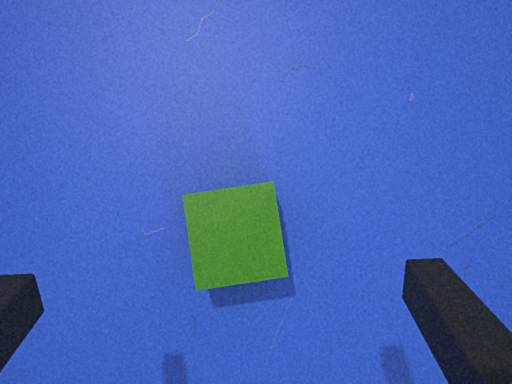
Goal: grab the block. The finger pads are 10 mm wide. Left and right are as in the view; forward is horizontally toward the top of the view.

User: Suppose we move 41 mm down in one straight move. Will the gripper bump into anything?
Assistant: No
